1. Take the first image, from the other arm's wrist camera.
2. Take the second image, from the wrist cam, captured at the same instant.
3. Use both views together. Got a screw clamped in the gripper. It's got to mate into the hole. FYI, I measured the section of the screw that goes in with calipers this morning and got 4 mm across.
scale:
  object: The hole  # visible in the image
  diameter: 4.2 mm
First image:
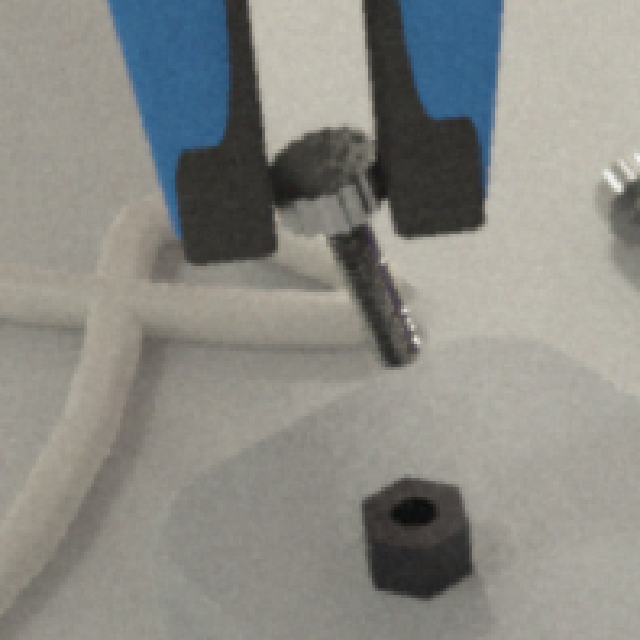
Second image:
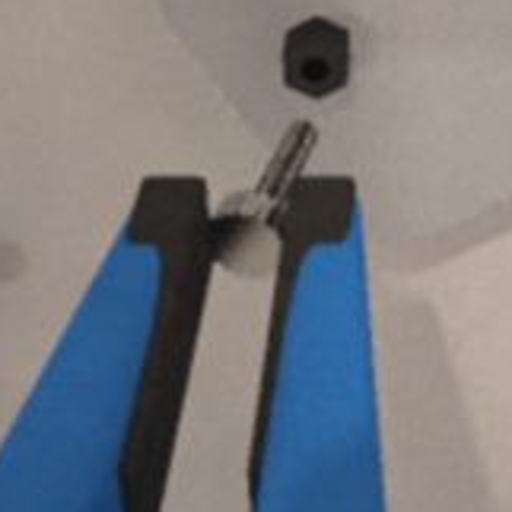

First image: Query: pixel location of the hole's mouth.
(414, 512)
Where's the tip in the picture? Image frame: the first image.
(399, 356)
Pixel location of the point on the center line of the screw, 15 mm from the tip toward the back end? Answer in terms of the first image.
(344, 221)
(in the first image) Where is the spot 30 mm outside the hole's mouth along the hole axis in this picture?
(389, 235)
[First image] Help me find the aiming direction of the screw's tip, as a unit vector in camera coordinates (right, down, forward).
[0.22, 0.69, 0.68]
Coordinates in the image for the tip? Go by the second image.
(305, 130)
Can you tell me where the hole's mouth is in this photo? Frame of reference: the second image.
(315, 70)
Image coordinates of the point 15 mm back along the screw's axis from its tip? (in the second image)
(263, 209)
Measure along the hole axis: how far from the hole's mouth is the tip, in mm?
15.9 mm
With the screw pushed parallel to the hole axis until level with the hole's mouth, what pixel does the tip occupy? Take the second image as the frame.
(315, 57)
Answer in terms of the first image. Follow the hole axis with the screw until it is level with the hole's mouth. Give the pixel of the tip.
(412, 497)
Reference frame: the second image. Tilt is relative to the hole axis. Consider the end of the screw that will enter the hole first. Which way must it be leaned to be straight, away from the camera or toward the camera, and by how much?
Away from the camera, 2.3°
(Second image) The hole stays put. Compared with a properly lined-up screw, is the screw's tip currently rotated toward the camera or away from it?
The tip is rotated 2.3° toward the camera.
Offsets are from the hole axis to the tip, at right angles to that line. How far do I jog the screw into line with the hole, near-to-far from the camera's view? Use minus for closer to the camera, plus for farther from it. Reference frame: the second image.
+2.0 mm
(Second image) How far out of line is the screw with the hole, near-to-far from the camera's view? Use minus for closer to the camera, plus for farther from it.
-2.0 mm
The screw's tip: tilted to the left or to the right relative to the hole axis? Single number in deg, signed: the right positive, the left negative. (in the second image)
+13.4
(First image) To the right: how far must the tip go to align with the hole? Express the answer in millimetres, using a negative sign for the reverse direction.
+0.1
